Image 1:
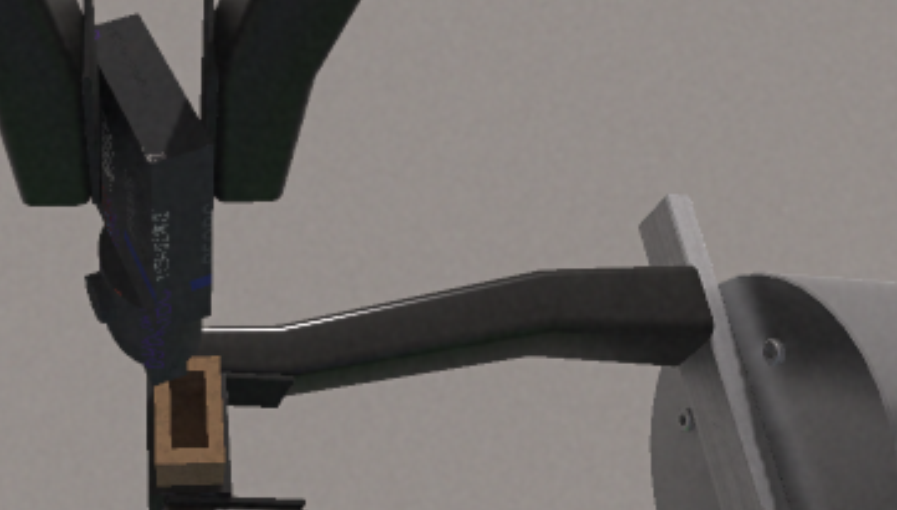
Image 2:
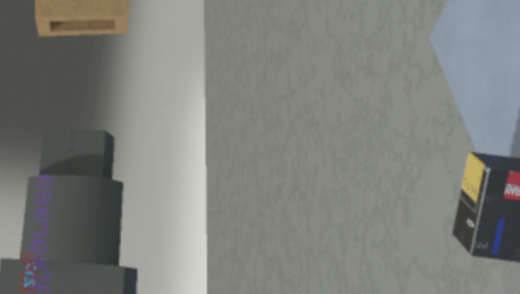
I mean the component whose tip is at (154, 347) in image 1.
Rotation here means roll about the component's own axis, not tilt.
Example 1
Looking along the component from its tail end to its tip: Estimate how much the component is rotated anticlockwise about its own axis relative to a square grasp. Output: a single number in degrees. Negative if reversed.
21
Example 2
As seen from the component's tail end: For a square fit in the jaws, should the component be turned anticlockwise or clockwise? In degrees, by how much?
21° clockwise
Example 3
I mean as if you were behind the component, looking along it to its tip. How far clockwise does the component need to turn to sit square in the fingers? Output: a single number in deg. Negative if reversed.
21
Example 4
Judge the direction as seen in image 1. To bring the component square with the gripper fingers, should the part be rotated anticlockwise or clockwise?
Clockwise
